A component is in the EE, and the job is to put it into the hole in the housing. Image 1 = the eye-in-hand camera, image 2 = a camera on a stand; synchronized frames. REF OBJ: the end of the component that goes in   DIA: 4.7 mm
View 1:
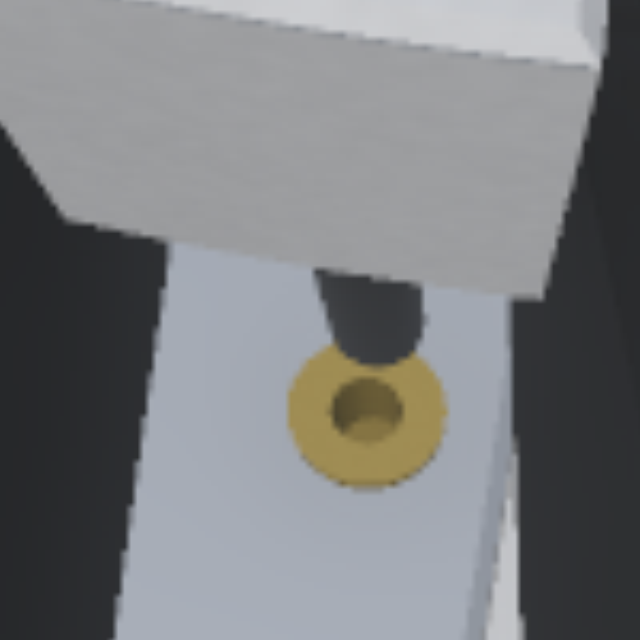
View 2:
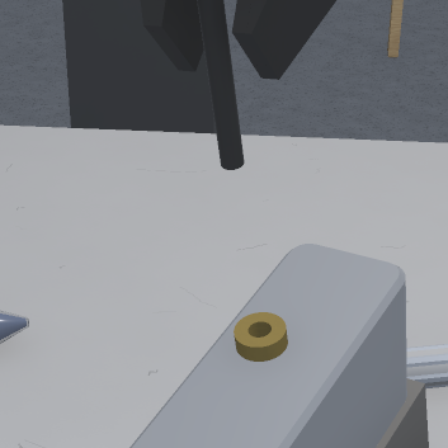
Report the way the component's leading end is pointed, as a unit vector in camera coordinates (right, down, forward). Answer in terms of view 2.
[0.12, 0.65, 0.75]
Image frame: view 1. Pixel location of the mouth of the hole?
[366, 410]
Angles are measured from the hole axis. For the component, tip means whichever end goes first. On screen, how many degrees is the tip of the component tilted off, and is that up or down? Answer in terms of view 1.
2°, down
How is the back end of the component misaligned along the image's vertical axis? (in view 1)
Tilted up
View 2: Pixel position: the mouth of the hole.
[259, 329]
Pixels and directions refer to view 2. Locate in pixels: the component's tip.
[232, 163]
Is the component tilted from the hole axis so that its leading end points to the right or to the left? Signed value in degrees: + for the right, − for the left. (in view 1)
1
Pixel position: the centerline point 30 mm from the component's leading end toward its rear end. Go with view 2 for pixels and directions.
[213, 22]
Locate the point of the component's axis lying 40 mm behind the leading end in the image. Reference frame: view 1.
[331, 32]
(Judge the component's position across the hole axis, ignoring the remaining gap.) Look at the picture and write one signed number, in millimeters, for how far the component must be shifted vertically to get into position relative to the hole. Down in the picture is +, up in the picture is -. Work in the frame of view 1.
-1 mm
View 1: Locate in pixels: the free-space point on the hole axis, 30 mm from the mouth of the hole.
[355, 347]
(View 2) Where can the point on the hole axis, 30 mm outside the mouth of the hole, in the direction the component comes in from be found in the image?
[244, 219]
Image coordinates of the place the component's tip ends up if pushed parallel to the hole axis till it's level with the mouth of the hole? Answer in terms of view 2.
[255, 326]
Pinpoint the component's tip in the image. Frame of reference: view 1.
[377, 323]
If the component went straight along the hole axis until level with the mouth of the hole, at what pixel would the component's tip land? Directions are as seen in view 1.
[385, 421]
